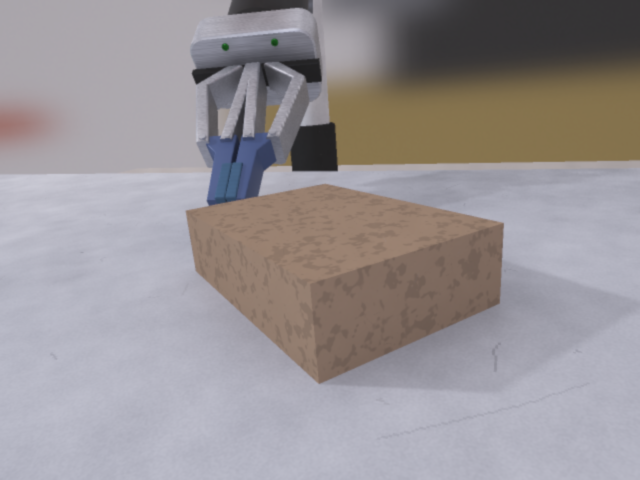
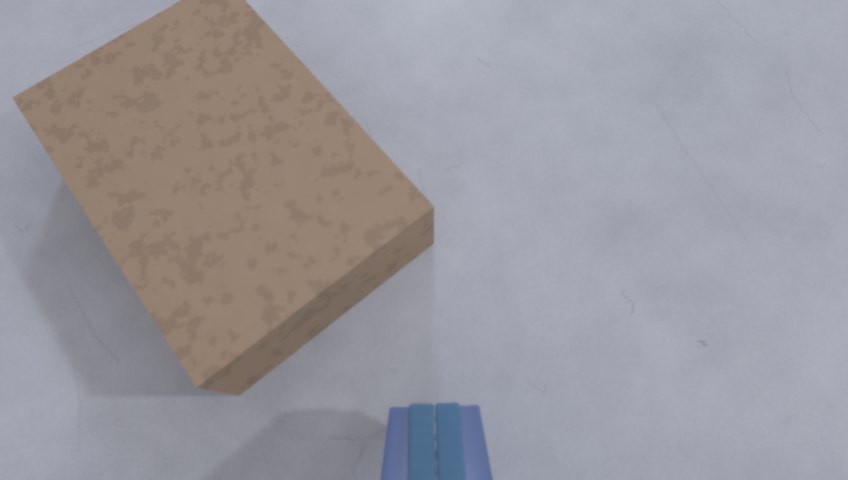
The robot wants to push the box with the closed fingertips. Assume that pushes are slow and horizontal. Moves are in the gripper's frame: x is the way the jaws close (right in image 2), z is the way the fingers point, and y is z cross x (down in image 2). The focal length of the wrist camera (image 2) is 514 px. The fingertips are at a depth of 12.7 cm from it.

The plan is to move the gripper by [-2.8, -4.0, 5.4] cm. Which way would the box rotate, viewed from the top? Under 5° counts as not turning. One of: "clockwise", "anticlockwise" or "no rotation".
anticlockwise

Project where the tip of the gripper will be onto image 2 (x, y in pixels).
[334, 189]

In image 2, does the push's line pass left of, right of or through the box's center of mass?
Right of it
